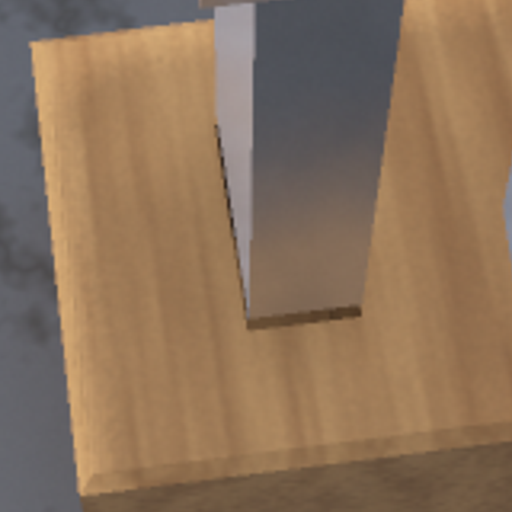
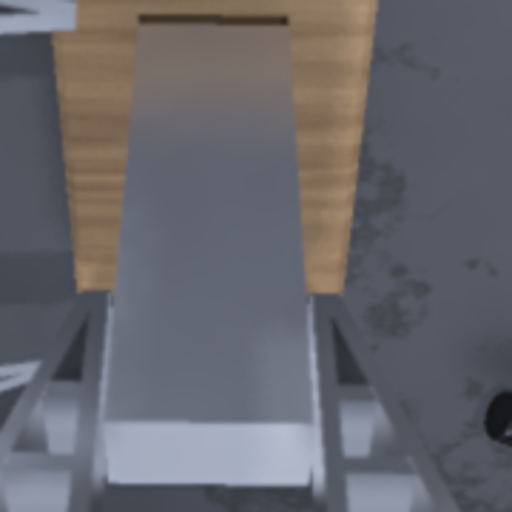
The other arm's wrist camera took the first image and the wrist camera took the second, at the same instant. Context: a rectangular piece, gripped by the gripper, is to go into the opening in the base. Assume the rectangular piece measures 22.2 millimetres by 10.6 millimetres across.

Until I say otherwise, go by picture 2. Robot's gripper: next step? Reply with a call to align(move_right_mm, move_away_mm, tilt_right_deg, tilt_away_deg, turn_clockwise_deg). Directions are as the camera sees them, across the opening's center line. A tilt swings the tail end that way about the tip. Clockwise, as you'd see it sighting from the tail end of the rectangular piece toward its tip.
align(0.0, 0.0, 0, 0, 0)
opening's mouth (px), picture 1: (286, 217)
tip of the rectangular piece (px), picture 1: (287, 205)
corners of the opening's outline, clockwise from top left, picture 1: (214, 124), (323, 110), (362, 316), (247, 331)
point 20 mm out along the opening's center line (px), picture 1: (291, 116)
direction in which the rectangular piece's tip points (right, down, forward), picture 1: [0.05, 0.50, 0.87]
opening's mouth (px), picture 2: (213, 45)
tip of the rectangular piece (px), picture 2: (213, 55)
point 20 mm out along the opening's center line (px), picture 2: (212, 126)
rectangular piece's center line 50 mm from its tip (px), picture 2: (210, 289)
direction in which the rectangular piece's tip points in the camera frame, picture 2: [0.02, -0.70, 0.71]
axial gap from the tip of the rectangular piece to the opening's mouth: 2.4 mm
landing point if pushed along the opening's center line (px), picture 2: (213, 45)
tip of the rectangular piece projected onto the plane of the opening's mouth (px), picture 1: (286, 217)
